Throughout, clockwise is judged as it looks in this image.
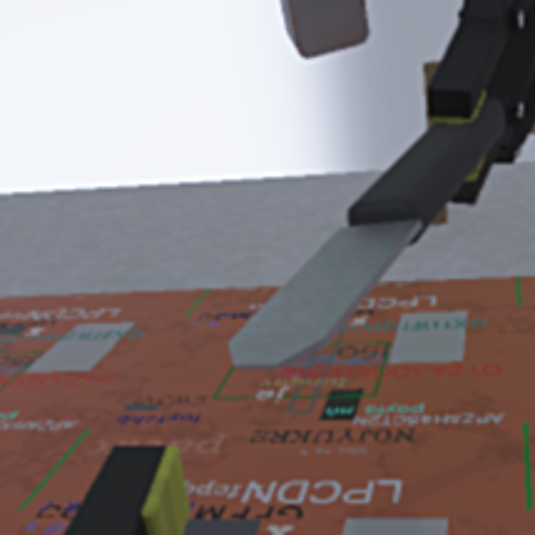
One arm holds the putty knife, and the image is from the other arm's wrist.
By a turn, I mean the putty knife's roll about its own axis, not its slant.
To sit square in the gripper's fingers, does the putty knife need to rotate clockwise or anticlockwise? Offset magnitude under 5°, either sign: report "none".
Clockwise
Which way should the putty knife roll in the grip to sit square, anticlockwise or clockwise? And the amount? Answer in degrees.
12° clockwise
